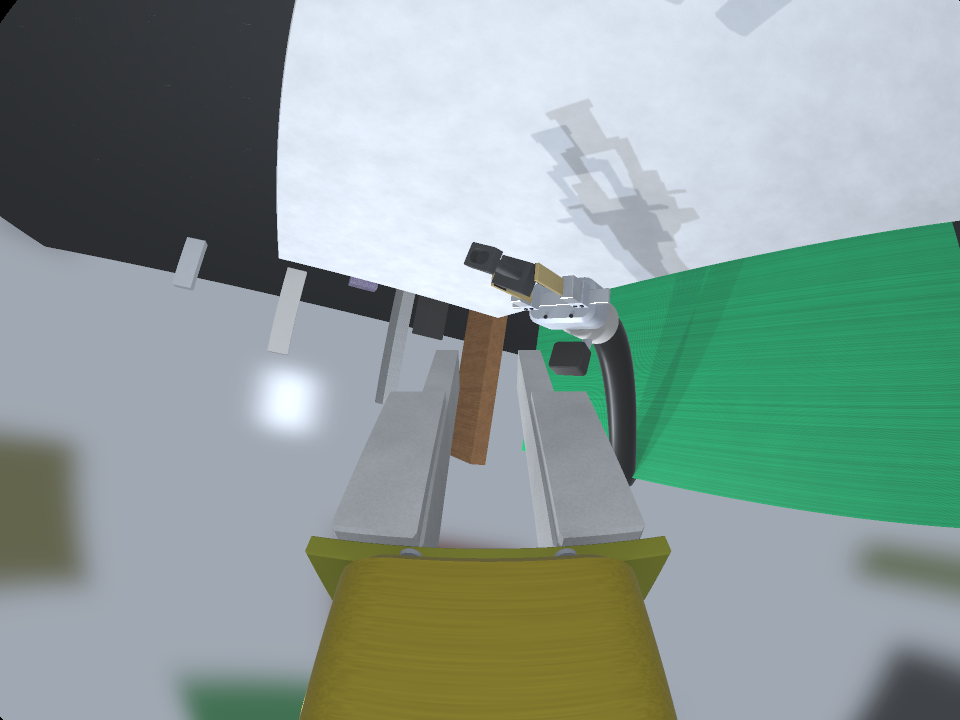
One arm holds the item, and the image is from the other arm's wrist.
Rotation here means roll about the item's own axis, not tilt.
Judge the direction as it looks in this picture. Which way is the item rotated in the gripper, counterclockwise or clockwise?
Clockwise
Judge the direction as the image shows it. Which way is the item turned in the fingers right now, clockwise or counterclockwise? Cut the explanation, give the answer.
Clockwise
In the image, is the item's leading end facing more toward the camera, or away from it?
Toward
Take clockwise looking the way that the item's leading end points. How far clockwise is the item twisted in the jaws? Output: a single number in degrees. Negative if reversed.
-21
